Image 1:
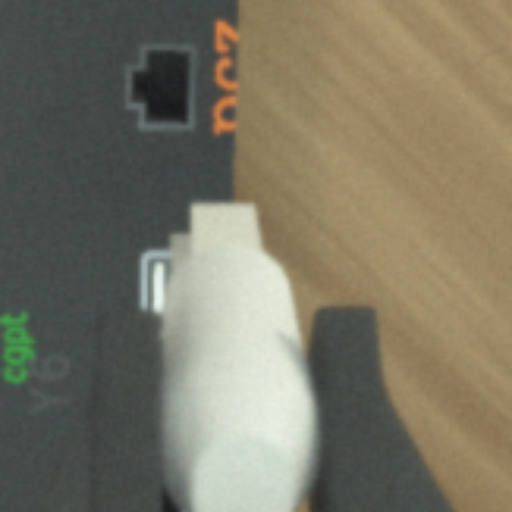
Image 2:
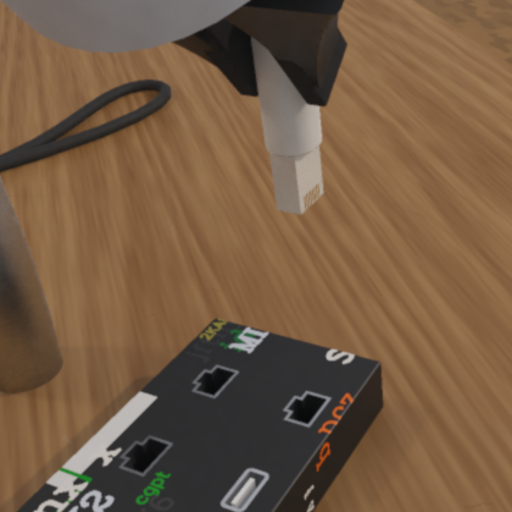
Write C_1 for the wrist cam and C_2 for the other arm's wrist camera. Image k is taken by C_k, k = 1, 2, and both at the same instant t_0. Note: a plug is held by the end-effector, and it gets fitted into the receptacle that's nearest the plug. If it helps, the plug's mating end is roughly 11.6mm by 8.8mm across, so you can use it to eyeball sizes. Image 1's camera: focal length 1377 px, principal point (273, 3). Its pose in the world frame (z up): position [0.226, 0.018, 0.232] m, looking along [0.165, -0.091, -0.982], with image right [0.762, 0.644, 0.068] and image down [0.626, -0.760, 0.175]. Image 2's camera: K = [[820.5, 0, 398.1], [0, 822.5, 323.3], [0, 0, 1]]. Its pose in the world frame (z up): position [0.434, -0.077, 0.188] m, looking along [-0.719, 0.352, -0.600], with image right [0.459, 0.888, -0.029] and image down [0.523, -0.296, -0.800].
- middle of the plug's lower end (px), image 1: (222, 255)
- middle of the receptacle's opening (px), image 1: (167, 87)
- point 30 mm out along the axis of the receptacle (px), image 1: (165, 139)
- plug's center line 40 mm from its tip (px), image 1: (238, 435)
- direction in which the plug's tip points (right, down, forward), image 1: [-0.07, -0.18, 0.98]
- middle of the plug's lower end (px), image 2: (300, 202)
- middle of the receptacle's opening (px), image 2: (307, 408)
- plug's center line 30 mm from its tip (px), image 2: (287, 82)
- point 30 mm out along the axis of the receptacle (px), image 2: (297, 329)
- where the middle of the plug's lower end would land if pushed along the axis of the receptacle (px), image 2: (324, 416)
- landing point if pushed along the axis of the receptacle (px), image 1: (208, 94)

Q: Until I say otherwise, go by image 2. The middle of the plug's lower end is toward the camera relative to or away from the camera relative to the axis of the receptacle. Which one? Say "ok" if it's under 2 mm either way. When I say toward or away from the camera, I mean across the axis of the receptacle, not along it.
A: toward

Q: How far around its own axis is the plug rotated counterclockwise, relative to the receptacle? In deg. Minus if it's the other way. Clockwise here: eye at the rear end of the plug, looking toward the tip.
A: 1

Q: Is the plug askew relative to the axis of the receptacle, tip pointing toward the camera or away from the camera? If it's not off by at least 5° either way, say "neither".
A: neither

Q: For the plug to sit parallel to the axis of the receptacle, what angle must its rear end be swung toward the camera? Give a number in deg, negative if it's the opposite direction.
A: 0
